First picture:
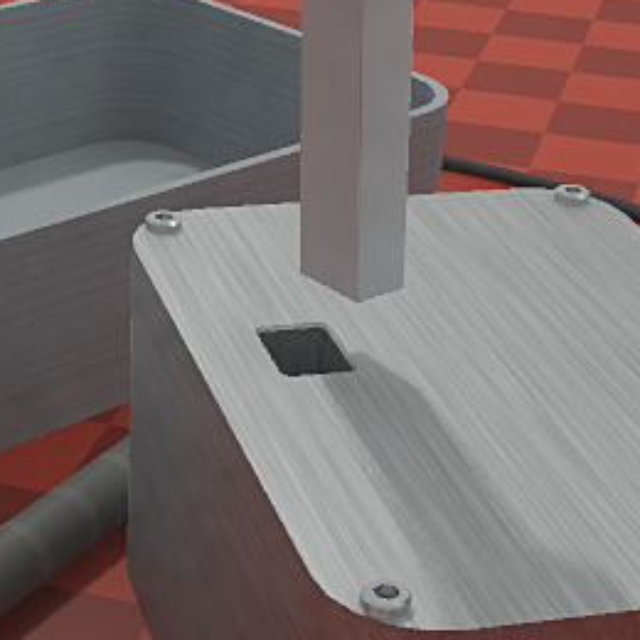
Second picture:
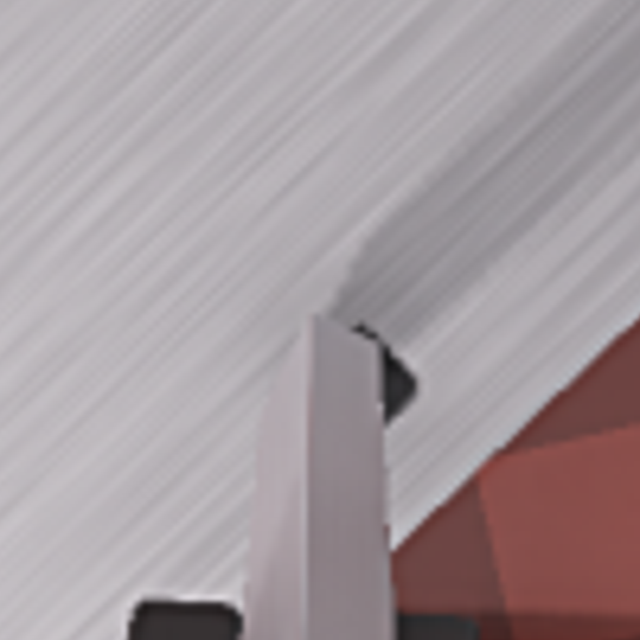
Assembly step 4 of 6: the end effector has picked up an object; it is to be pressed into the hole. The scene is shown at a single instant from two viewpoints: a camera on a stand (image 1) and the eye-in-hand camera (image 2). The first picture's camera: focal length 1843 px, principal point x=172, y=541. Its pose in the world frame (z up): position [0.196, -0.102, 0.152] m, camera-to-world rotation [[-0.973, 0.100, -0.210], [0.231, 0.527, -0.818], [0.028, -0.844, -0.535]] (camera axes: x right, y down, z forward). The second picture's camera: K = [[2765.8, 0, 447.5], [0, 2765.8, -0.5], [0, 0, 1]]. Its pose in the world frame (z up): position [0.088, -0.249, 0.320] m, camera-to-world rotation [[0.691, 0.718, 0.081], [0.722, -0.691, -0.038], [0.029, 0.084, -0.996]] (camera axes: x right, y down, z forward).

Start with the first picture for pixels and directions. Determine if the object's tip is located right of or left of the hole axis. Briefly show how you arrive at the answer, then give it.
Tip at x=351, y=281, hole at x=305, y=348
Gap along the axis ≈ 9.1 mm
Pushed straight in, it lands at x=345, y=350
Its miss has a component of 40.1 px right
Scale that way ≈ 8.29 px/mm
Offset = 40.1 / 8.29 = 4.8 mm
Answer: Right
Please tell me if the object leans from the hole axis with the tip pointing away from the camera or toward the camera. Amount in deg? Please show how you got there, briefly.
Tip at x=351, y=281
30 mm back along its center line: x=356, y=28
If it were straight, that would be at x=373, y=29
The difference has a component of 1.4 px away from the camera
At about 2.7 px/mm, that's 1.4 / 2.7 = 0.5 mm
Its back end leans asin(0.5 / 30) = 1° that way, so its tip points toward the camera
Answer: Toward, 1°
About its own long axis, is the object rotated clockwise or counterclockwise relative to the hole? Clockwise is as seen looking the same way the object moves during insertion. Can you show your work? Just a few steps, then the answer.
Across its tip, its midline runs from x=327, y=288 to x=375, y=274
Matched to the hole, that would run from x=322, y=285 to x=380, y=277
So it's rolled about 19° counterclockwise
Answer: Counterclockwise
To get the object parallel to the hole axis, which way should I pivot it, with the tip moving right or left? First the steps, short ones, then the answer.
Tip at x=351, y=281
30 mm back along its center line: x=356, y=28
If it were straight, that would be at x=373, y=29
The difference has a component of 16.9 px left
At about 9.14 px/mm, that's 16.9 / 9.14 = 1.8 mm
Its back end leans asin(1.8 / 30) = 3° that way, so its tip points right
Answer: Left
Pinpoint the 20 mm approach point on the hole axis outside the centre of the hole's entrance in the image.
x=316, y=192
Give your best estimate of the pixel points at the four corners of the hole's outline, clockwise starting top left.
x=256, y=328, x=324, y=323, x=356, y=369, x=285, y=375
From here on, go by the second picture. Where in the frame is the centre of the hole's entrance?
x=345, y=400
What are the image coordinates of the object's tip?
x=320, y=378
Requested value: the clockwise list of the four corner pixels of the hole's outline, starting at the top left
x=267, y=413, x=360, y=324, x=422, y=387, x=329, y=476
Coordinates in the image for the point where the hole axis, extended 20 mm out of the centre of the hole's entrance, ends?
x=343, y=450
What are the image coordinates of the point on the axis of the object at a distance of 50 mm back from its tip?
x=315, y=561
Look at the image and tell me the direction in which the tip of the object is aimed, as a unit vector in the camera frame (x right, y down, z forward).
[-0.04, -0.15, 0.99]
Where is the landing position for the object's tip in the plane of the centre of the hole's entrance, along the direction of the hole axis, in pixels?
x=321, y=357
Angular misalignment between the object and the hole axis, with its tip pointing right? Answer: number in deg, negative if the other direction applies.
-1
